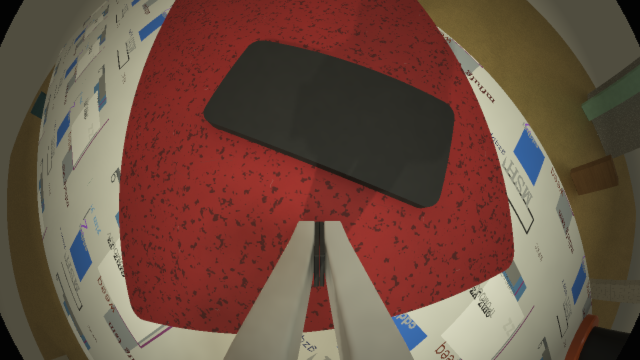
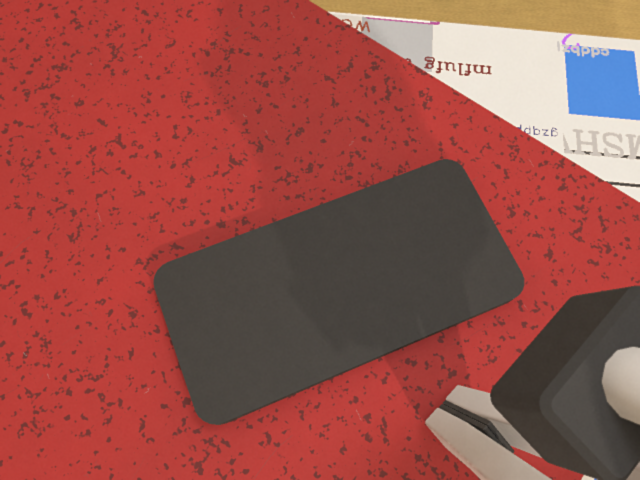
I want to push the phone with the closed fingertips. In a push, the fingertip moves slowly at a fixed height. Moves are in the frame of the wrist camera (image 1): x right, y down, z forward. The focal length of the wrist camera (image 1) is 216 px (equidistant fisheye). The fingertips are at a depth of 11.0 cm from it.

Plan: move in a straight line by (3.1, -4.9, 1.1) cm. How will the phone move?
It slides, and turns counterclockwise by about 20° (seen from above).
